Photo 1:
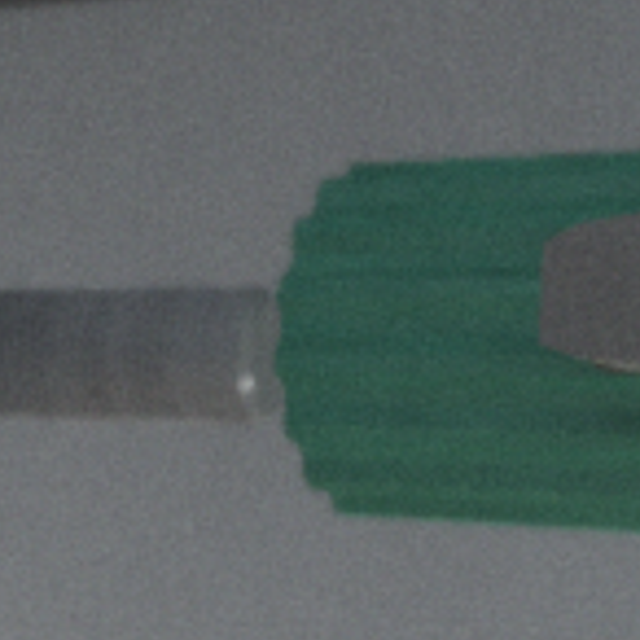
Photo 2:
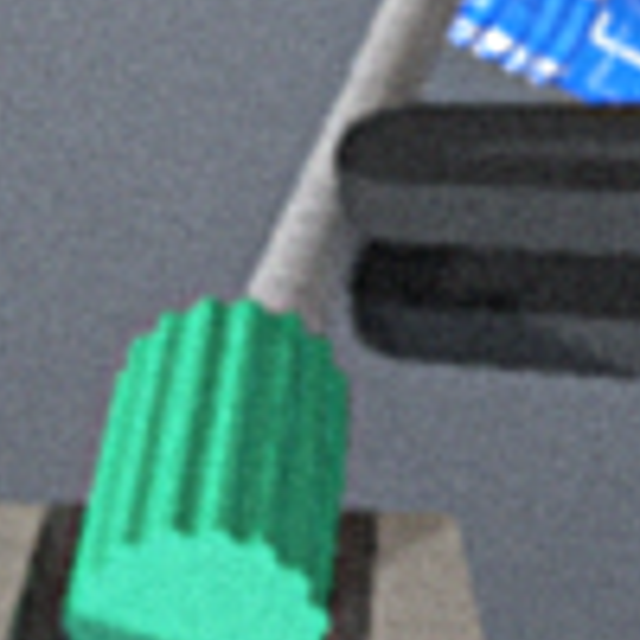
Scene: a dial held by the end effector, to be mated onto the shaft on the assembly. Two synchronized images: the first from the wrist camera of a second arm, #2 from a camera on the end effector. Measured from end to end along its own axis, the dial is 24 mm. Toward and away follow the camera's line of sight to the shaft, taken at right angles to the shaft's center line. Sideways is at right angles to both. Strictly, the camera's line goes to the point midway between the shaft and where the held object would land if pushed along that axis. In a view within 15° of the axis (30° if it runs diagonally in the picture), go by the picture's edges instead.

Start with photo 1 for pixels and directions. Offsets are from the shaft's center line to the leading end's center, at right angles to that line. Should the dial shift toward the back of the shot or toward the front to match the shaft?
Toward the front
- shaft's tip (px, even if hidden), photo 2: (266, 360)
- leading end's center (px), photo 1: (362, 340)
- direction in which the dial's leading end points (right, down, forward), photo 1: [-0.78, -0.01, 0.63]
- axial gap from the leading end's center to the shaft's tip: 3.4 mm
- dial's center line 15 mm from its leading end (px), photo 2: (211, 543)
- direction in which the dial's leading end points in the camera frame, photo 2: [0.00, -0.32, 0.95]
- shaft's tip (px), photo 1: (272, 356)
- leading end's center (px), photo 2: (234, 399)
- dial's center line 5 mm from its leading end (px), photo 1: (474, 341)
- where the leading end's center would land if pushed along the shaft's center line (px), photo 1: (283, 340)
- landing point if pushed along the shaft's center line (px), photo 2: (248, 368)

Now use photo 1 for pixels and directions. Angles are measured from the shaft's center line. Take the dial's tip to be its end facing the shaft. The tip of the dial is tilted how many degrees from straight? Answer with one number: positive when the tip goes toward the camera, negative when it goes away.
-10°

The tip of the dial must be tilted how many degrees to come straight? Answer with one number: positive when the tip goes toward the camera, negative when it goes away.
+10°

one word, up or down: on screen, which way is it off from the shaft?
up

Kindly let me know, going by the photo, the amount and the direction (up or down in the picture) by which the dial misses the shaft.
Up, 0.7 mm

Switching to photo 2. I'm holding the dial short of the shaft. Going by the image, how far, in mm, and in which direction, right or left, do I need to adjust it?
0.9 mm, right

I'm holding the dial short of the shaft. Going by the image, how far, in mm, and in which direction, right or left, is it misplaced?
0.9 mm, left
